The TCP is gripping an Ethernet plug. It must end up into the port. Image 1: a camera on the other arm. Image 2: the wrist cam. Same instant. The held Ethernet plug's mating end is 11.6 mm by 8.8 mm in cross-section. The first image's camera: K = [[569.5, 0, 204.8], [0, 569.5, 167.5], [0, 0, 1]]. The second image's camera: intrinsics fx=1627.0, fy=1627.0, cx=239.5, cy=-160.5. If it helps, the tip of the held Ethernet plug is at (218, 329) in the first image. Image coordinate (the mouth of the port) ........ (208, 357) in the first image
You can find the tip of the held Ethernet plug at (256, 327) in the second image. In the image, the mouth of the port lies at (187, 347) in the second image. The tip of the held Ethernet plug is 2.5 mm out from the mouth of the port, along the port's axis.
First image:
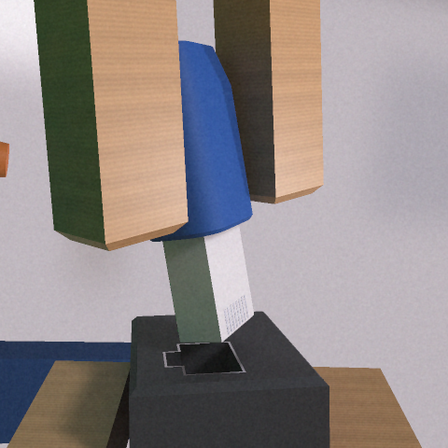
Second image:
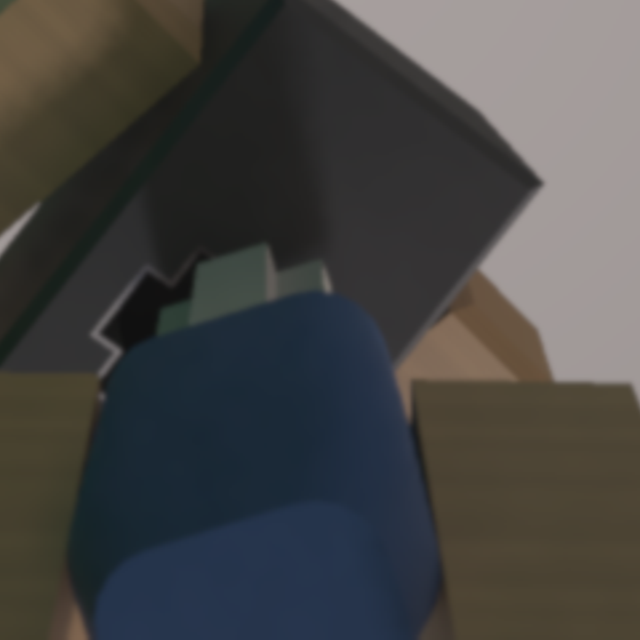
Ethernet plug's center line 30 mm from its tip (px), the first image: (184, 127)
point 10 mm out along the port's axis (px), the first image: (207, 285)
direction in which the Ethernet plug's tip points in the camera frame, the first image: [0.17, 0.99, 0.02]
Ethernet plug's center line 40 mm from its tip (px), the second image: (252, 614)
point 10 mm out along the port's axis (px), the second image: (199, 413)
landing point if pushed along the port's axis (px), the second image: (251, 313)
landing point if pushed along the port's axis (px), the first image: (219, 346)
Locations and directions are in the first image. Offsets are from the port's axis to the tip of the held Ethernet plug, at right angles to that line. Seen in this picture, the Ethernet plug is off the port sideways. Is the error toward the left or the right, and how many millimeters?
Toward the right, 1.5 mm
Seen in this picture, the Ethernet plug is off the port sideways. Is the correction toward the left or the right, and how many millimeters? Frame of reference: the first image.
Toward the left, 1.5 mm
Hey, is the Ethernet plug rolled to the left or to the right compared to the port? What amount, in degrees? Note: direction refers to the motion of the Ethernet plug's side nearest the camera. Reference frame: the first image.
left, 34°
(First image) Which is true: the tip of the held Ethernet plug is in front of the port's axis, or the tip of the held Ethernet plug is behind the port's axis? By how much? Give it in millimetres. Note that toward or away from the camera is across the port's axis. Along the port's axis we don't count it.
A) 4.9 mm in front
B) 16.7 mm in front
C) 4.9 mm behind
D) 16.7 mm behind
C
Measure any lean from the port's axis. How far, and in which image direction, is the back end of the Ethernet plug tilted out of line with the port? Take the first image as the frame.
9° to the left
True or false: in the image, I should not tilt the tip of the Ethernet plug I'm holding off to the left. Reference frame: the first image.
False
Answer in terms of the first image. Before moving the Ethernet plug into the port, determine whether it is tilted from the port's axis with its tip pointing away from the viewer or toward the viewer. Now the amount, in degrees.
away, 1°
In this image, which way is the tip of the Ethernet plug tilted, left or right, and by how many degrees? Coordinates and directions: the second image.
Right, 6 degrees
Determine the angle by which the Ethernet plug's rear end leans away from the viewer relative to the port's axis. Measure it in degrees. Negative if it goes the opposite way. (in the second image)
-7
